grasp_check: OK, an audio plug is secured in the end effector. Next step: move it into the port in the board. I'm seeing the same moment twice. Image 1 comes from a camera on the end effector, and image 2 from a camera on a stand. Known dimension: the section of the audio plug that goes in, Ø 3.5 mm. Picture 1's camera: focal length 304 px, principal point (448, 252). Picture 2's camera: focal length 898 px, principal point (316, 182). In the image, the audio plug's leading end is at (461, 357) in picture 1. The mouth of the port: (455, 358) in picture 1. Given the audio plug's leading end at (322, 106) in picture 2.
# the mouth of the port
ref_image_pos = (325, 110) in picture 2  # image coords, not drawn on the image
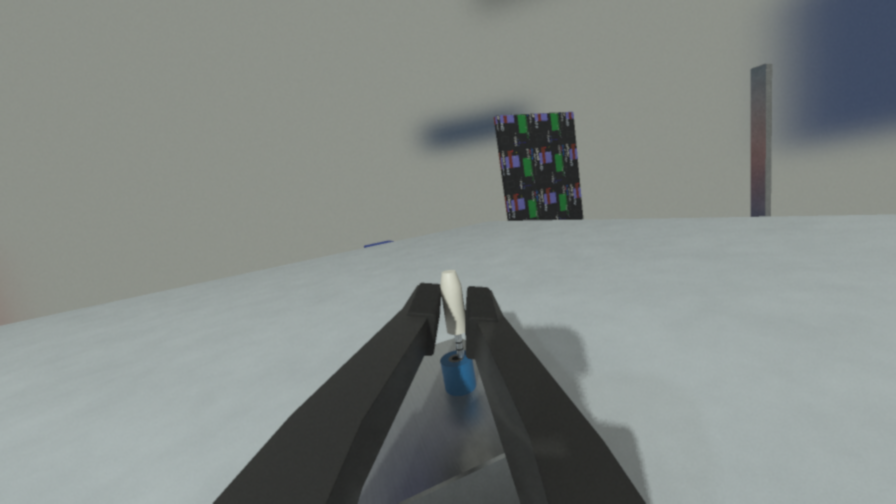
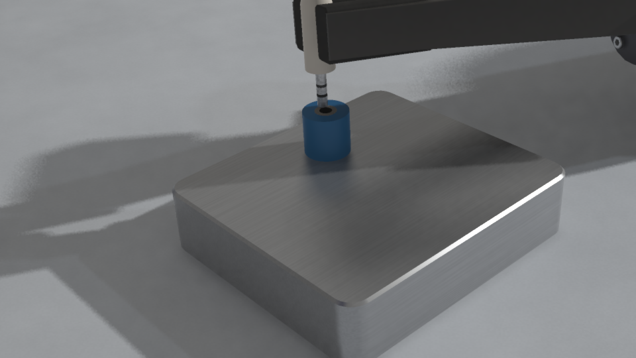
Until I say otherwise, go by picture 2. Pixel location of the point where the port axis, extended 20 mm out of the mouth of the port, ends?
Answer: (322, 54)

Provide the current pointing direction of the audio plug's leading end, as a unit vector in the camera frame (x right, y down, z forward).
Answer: [0.06, 0.86, 0.51]

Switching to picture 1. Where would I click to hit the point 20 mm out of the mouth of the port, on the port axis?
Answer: (449, 319)

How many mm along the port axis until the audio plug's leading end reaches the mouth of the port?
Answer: 0 mm

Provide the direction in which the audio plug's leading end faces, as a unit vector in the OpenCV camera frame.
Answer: [0.14, 0.98, 0.17]

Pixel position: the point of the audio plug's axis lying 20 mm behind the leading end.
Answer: (455, 318)

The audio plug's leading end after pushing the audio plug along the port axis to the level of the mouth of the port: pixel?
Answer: (461, 357)

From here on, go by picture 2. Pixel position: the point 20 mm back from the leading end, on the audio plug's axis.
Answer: (319, 50)

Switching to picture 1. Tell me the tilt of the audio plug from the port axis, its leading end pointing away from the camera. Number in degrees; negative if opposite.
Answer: 0

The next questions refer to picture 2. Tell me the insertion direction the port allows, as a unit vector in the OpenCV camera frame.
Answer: [0.05, 0.85, 0.53]

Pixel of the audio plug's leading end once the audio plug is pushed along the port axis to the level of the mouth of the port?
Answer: (322, 107)

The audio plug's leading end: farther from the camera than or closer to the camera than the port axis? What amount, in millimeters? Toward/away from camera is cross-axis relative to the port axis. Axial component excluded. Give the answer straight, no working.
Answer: 2 mm farther

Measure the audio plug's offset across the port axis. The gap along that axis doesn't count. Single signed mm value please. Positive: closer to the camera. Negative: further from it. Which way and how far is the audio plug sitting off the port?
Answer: -2
